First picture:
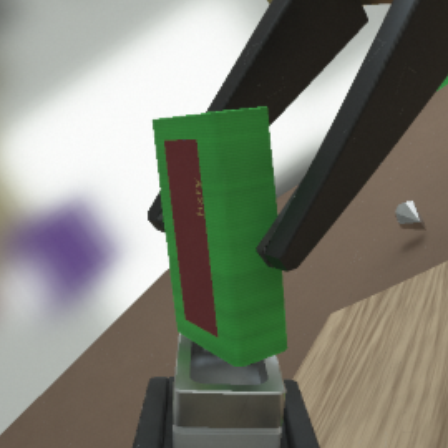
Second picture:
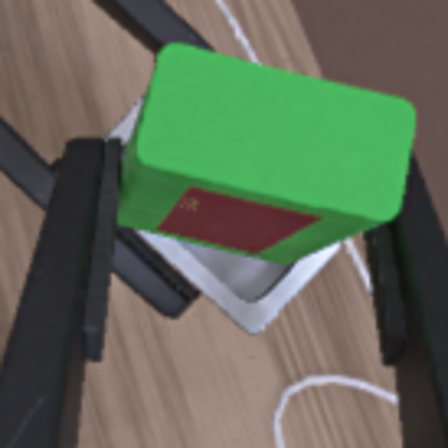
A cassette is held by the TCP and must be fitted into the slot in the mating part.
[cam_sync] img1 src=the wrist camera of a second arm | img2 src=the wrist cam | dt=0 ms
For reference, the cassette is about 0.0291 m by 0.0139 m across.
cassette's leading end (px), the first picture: (229, 339)
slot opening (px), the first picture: (226, 351)
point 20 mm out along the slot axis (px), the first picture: (230, 270)
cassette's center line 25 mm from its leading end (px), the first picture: (218, 235)
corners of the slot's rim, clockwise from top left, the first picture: (192, 324), (256, 326), (269, 384), (189, 383)
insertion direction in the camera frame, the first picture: [-0.03, 0.98, 0.17]
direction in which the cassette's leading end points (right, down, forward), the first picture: [0.11, 0.98, 0.15]
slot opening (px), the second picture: (213, 201)
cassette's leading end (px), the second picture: (212, 201)
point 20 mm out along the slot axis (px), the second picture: (217, 192)
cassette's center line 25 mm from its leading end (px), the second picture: (239, 174)
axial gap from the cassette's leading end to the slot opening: 0.0031 m
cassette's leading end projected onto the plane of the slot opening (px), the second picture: (211, 203)
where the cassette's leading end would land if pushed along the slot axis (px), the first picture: (228, 351)

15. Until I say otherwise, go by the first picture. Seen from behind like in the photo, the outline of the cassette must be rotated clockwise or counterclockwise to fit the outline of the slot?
clockwise

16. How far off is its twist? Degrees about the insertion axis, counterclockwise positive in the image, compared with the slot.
+29

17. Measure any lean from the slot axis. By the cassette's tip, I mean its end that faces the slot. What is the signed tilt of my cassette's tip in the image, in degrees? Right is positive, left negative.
8°

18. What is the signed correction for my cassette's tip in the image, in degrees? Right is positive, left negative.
-8°

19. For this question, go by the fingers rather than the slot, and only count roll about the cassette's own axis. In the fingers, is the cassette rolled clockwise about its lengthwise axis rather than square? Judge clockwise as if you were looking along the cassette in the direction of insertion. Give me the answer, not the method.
yes

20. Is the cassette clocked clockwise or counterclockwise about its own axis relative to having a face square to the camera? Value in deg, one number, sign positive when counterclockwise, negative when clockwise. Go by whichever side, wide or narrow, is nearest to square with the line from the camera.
30

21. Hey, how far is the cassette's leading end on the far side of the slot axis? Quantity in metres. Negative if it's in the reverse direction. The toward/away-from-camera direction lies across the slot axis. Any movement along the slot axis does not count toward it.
0.0000
